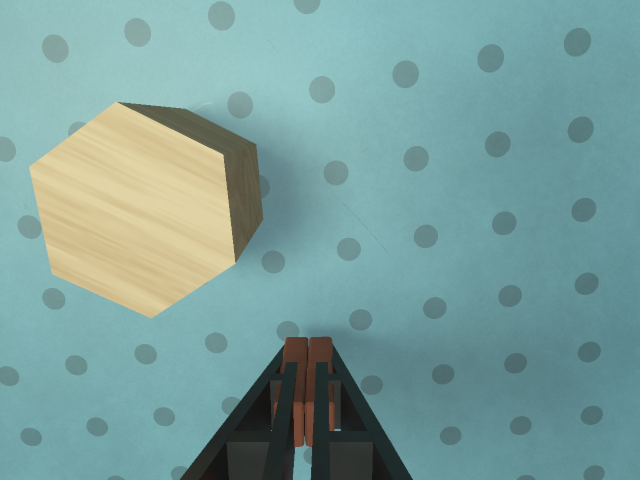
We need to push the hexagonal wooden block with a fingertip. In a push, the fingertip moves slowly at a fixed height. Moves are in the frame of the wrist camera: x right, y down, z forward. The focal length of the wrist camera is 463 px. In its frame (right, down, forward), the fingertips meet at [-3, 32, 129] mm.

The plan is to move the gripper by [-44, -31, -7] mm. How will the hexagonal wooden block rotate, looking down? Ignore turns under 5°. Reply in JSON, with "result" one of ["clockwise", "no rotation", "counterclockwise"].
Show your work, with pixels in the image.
The push goes from [309, 354] to [139, 242].
In the image, it goes mostly left.
The center of mass is at [170, 198]. Projected to the push's height, it's at [185, 191].
The push's line passes below the center of mass.
Pushing left, below the center of mass, turns it clockwise.
Answer: {"result": "clockwise"}

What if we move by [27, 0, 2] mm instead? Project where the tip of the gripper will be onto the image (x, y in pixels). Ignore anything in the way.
[404, 352]

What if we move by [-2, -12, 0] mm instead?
[300, 312]
